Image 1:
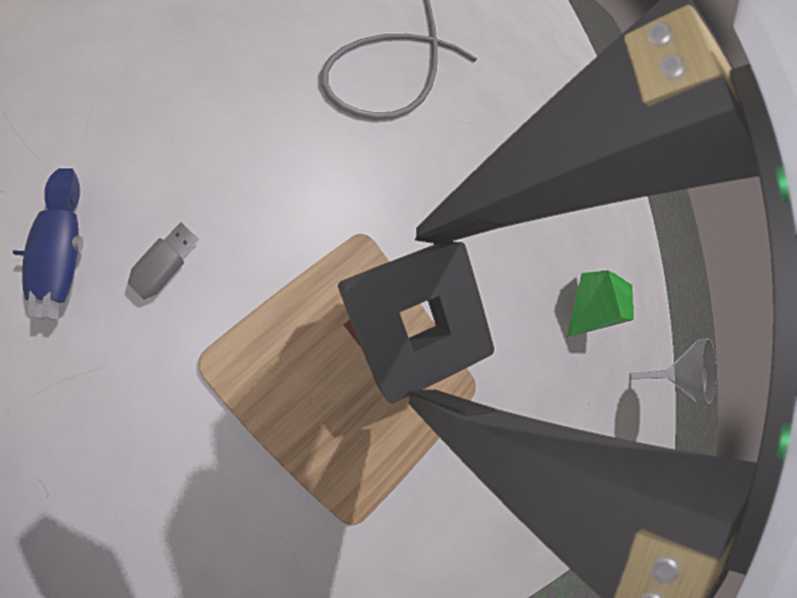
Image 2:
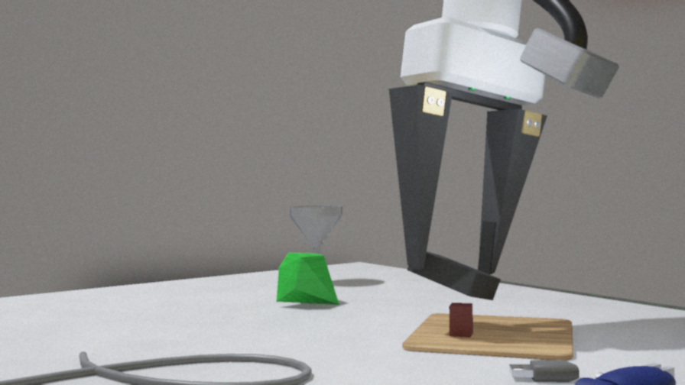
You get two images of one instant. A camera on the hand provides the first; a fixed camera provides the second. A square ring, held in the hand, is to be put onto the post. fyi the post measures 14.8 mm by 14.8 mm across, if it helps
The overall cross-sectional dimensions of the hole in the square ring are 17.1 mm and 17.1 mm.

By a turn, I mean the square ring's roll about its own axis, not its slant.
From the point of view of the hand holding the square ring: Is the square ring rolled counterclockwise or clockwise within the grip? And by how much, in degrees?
counterclockwise, 25.8°
